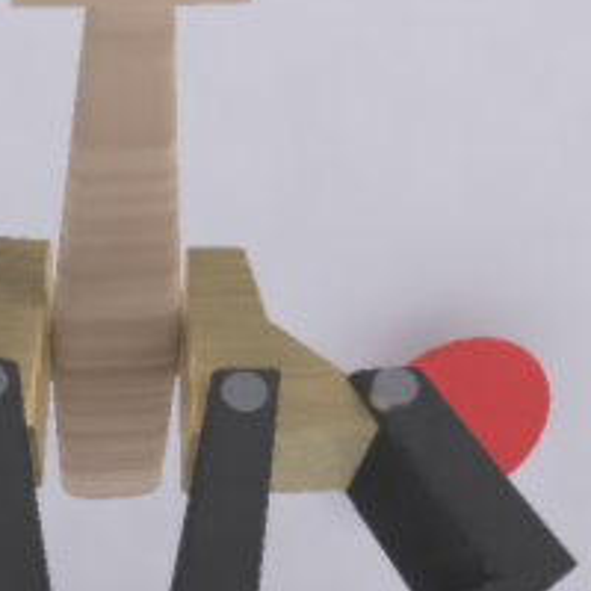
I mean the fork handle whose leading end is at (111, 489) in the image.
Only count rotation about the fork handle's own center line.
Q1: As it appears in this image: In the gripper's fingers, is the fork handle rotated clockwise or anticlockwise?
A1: anticlockwise

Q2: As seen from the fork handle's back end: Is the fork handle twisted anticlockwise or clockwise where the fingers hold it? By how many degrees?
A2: anticlockwise, 6.4°
